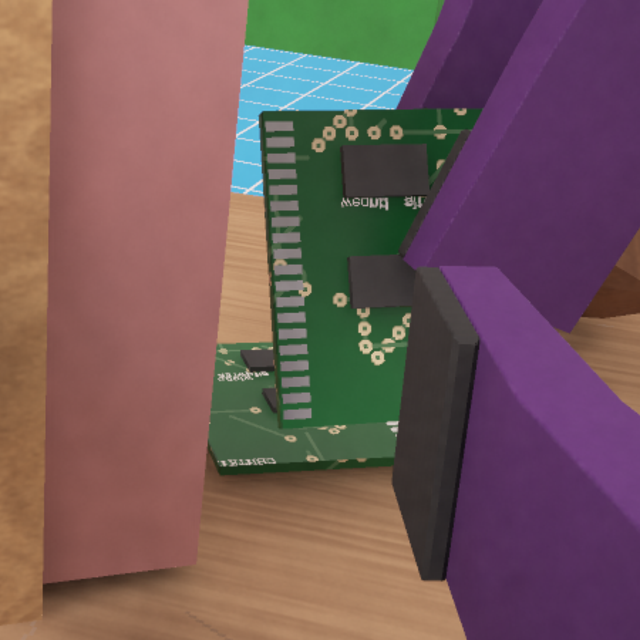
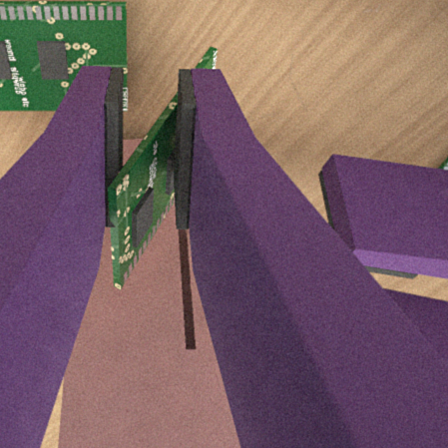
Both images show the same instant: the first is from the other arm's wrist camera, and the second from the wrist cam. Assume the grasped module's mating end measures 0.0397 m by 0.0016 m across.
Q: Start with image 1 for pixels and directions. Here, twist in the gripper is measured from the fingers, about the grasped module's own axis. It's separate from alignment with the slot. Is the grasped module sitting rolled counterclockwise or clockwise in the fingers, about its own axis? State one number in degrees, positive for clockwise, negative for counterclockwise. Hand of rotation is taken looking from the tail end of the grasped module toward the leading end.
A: 27
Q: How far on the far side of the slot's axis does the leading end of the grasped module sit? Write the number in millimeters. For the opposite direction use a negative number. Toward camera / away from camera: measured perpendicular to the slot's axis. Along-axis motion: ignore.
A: 6
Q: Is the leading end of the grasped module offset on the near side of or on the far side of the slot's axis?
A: far side
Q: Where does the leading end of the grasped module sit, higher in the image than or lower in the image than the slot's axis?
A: lower
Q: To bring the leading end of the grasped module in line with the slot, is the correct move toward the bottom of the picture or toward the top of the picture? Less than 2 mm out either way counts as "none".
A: up
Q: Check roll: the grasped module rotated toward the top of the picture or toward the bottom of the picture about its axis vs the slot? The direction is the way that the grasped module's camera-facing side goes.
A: up
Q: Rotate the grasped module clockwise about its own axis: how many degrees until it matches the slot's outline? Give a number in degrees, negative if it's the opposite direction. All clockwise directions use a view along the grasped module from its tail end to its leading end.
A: -29
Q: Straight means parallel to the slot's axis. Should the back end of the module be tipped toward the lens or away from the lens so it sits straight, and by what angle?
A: Away from the lens, 5°
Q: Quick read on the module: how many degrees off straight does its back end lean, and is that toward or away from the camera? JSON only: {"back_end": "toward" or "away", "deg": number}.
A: {"back_end": "toward", "deg": 5}
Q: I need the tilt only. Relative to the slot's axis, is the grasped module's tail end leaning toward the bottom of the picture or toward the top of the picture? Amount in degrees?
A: down, 1 degree
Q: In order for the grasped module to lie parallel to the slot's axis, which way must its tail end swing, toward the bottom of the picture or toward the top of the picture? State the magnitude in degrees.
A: up, 1 degree
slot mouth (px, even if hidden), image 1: (196, 247)
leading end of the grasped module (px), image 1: (269, 270)
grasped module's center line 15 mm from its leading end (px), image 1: (382, 265)
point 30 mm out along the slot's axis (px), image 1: (427, 237)
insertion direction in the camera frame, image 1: [-0.96, 0.07, -0.27]
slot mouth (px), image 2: (184, 261)
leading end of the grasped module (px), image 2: (162, 215)
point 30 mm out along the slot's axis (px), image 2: (181, 179)
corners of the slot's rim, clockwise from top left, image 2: (175, 190), (183, 190), (196, 349), (185, 349)
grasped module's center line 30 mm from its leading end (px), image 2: (168, 122)
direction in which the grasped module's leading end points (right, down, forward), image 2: [0.00, 0.69, 0.73]
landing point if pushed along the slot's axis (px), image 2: (164, 242)
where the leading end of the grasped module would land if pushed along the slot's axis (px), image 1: (183, 274)
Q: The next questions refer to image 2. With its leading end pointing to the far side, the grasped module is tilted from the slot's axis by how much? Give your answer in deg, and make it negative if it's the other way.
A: 1
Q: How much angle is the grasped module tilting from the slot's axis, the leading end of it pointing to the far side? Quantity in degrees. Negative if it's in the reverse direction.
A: 1
